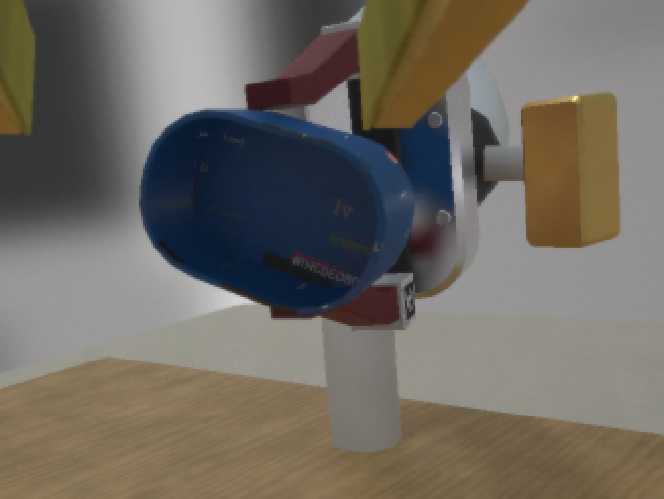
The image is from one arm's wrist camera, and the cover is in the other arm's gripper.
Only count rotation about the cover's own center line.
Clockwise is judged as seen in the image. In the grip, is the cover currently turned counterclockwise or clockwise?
Clockwise
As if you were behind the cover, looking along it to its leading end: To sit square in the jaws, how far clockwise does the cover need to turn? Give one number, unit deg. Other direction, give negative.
22.9
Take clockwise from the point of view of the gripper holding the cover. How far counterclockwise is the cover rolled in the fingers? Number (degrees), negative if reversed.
22.9
